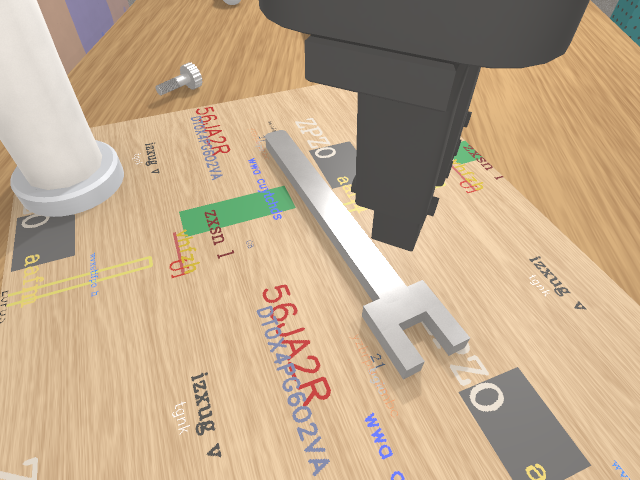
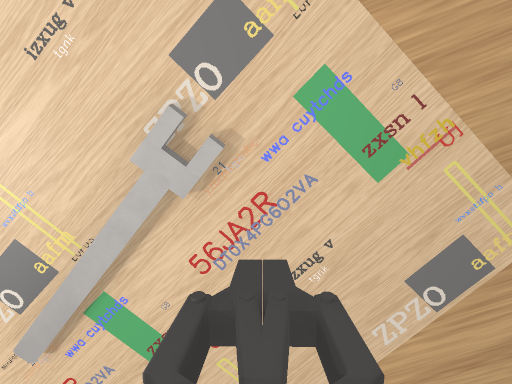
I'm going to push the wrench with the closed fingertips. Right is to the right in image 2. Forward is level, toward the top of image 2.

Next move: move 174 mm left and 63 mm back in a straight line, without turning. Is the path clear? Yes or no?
Yes
